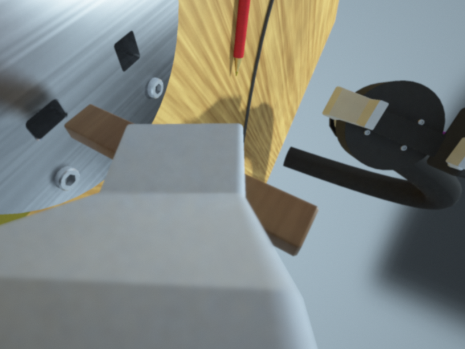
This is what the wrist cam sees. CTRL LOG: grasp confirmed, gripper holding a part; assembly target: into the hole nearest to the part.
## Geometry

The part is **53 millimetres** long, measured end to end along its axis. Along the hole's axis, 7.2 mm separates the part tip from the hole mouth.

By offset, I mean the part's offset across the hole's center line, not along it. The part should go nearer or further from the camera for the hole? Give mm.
Nearer, 1.7 mm.
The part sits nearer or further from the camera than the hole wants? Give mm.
Further, 1.7 mm.
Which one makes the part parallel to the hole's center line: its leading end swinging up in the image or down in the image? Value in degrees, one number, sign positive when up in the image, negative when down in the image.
-3
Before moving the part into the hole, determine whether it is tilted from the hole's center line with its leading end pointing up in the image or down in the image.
up
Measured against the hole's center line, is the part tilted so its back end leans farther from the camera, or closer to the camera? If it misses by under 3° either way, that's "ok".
ok
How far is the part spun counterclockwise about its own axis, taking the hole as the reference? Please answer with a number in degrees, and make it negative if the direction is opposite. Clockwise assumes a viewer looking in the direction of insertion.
-1
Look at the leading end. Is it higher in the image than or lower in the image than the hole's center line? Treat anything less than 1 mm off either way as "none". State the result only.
higher
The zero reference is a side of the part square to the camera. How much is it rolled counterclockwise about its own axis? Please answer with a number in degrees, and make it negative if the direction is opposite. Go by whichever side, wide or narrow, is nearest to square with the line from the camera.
-29
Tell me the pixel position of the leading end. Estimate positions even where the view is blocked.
(80, 120)
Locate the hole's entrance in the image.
(47, 119)
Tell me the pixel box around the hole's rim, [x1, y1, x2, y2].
[24, 98, 68, 141]
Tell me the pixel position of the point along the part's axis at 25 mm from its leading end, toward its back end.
(167, 163)
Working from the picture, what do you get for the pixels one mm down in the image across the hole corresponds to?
4.4
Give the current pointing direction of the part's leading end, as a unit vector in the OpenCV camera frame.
[-0.84, -0.41, 0.36]
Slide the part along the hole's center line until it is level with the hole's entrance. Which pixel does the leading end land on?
(58, 111)
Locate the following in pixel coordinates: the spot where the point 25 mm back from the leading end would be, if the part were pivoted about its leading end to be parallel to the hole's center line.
(171, 158)
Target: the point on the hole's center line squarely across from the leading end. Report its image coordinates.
(69, 129)
